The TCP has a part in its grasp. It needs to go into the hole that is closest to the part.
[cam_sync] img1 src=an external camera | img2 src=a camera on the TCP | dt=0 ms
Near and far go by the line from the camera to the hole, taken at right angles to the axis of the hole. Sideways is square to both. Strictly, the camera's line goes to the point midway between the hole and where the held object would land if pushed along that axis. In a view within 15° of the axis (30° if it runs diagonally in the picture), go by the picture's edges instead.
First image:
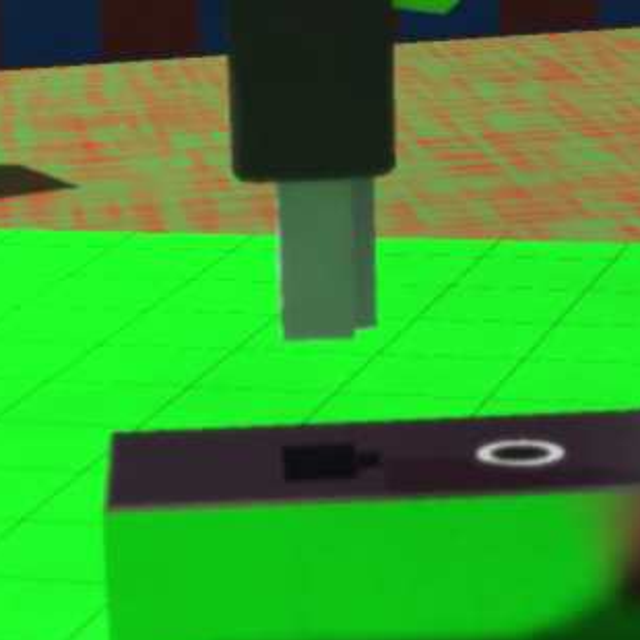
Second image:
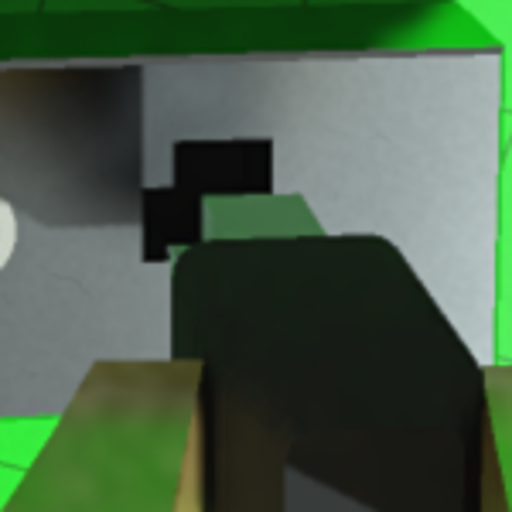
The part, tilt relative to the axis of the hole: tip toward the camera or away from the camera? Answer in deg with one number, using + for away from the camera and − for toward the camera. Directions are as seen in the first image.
0
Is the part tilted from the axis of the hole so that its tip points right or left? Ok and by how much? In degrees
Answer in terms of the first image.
0°
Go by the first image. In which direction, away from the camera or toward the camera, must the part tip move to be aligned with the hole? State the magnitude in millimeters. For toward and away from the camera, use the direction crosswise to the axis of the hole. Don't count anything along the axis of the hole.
toward, 0.2 mm
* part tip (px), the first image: (316, 326)
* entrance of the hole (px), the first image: (320, 462)
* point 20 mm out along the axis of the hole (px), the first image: (314, 254)
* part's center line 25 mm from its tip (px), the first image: (309, 57)
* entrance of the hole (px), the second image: (223, 222)
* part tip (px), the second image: (250, 277)
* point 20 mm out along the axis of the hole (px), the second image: (266, 304)
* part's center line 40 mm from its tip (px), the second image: (359, 485)
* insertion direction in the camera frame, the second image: [-0.17, -0.26, 0.95]
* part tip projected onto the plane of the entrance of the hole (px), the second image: (223, 224)
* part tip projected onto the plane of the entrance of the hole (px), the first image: (320, 461)
